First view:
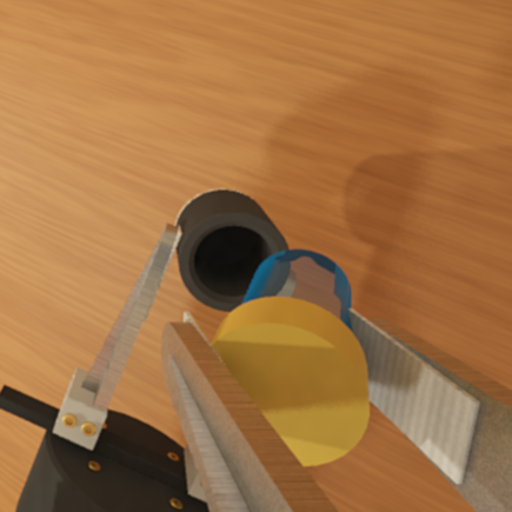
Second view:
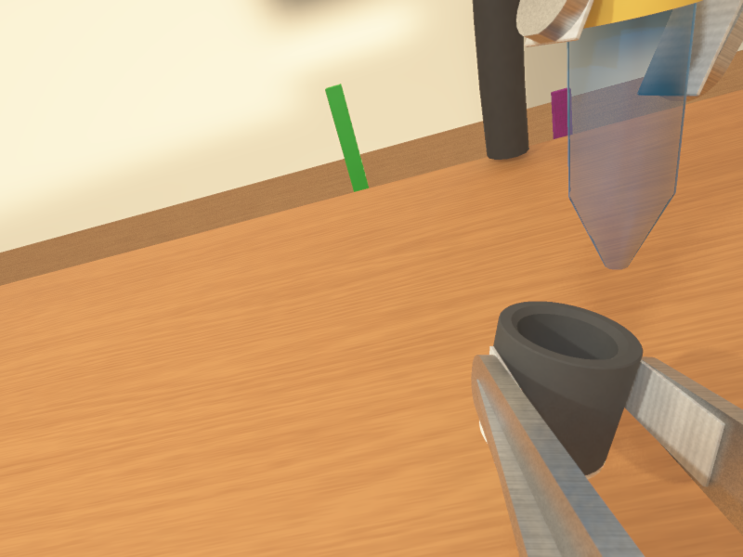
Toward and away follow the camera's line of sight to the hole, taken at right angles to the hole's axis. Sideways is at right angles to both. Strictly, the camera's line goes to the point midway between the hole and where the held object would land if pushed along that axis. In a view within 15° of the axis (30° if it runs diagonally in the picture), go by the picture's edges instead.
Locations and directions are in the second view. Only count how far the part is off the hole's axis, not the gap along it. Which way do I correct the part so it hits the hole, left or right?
left

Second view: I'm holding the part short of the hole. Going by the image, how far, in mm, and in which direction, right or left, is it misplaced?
7.8 mm, right

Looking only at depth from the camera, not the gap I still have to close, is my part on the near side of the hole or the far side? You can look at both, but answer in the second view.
It's on the far side.

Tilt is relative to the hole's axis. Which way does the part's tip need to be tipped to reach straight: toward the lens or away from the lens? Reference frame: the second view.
Toward the lens, by 13°.

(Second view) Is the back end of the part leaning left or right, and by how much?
Left, 11°
